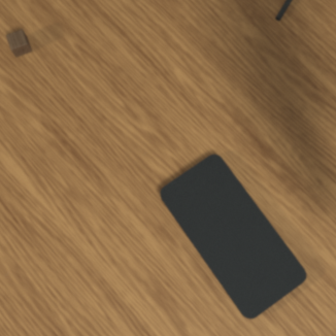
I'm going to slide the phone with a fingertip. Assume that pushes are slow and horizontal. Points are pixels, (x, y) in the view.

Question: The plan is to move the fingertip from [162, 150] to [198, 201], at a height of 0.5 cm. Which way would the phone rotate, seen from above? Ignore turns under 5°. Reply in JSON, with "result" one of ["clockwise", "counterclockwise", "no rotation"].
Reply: {"result": "no rotation"}
